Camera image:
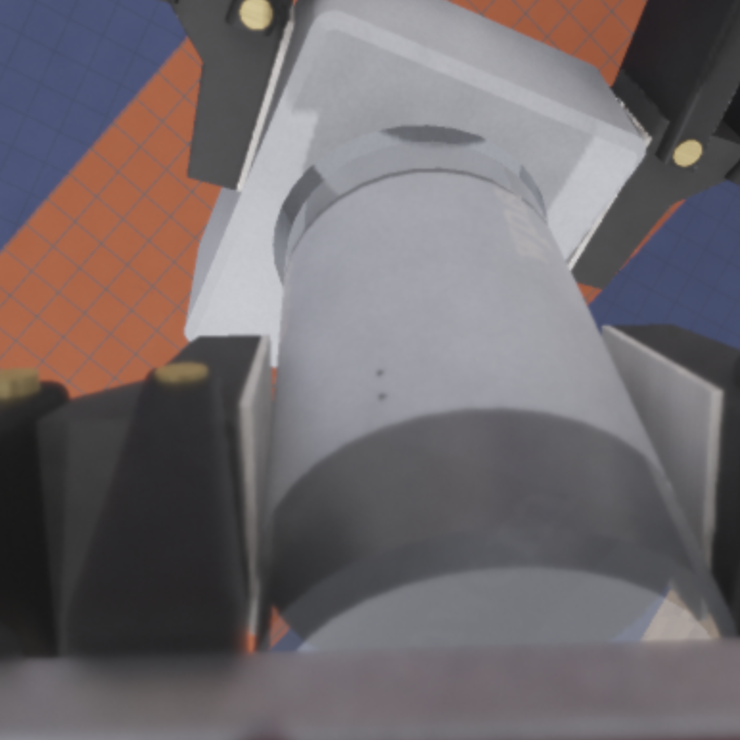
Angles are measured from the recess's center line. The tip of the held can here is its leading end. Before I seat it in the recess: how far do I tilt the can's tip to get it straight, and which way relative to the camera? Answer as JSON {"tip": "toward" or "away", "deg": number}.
{"tip": "toward", "deg": 6}
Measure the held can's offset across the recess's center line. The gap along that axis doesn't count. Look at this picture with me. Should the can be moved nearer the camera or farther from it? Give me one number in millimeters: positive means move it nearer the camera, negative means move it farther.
-5.6 mm
